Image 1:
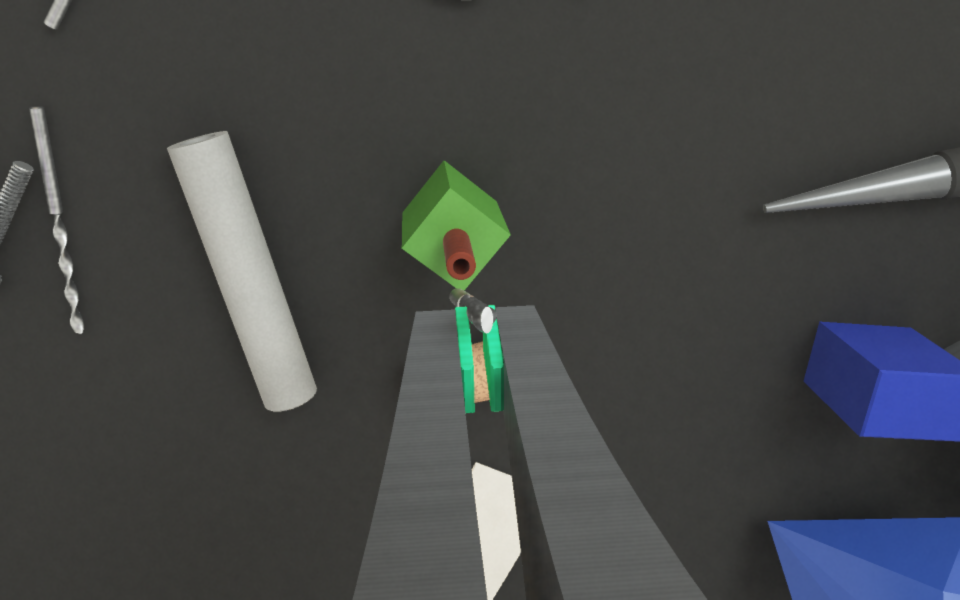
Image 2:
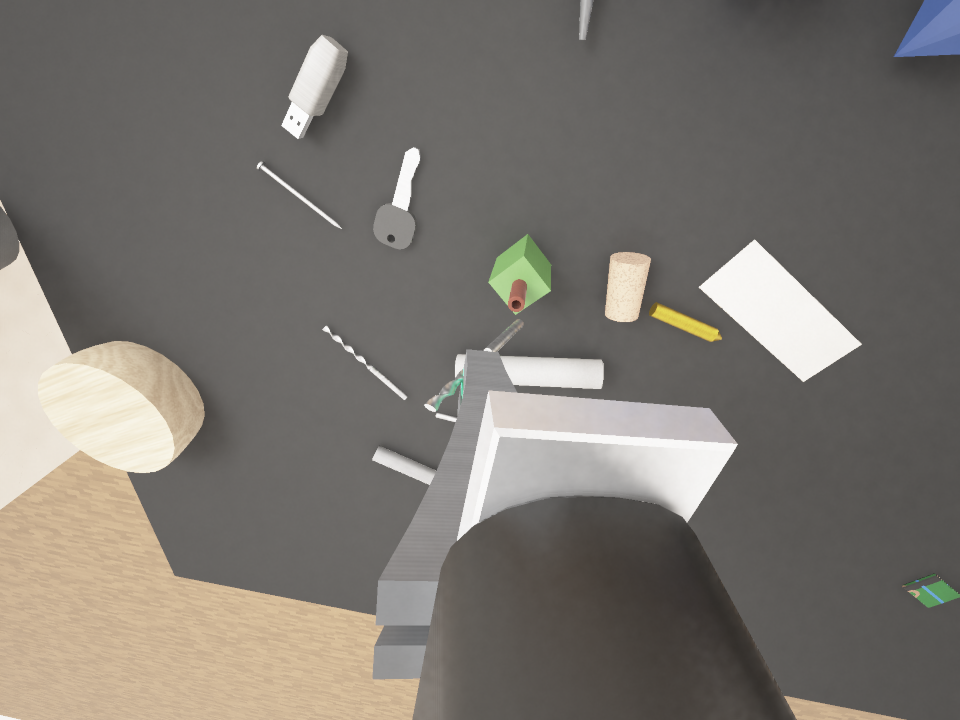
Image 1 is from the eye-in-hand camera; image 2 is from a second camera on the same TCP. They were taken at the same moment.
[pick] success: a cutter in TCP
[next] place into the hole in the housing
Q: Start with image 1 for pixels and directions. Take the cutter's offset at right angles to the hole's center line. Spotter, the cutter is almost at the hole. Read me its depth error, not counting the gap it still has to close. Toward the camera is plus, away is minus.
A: -2 mm
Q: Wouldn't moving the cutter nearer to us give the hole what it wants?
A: Yes
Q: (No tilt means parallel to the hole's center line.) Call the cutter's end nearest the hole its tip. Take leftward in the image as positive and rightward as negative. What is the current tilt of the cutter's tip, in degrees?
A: 3°
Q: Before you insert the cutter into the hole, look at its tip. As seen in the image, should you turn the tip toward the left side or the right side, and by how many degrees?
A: The right side, 3 degrees
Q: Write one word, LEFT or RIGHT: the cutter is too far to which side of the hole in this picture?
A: LEFT
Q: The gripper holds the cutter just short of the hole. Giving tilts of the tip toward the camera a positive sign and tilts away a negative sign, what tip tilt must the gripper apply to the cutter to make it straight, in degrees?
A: +17°
